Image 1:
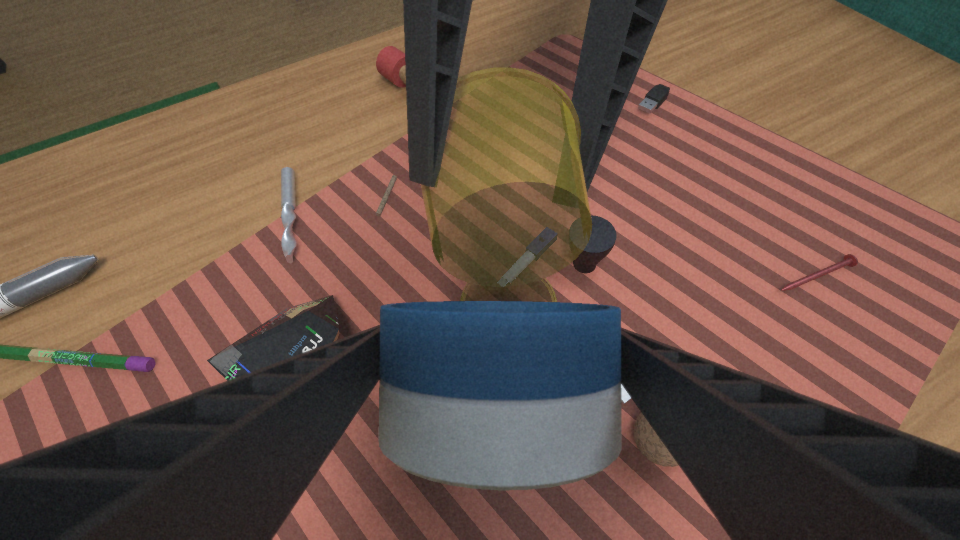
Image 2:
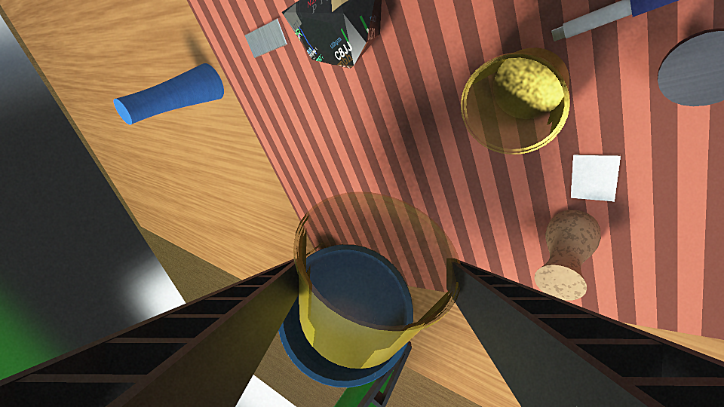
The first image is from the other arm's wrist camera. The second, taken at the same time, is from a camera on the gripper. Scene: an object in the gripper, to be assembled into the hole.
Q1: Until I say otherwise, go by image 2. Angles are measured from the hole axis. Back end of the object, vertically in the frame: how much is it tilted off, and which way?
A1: 31°, up
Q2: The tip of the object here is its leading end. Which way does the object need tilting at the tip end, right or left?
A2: Right
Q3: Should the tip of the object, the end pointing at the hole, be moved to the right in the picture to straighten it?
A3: Yes
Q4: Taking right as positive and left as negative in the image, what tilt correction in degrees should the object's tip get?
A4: 14°
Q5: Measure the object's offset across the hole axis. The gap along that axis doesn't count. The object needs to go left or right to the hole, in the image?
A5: Left
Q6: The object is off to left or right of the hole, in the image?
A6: Right
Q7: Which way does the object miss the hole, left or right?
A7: right
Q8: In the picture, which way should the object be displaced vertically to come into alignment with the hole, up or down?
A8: Down
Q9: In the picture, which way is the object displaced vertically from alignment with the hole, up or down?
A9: Up
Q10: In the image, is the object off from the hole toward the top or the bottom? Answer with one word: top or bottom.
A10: top
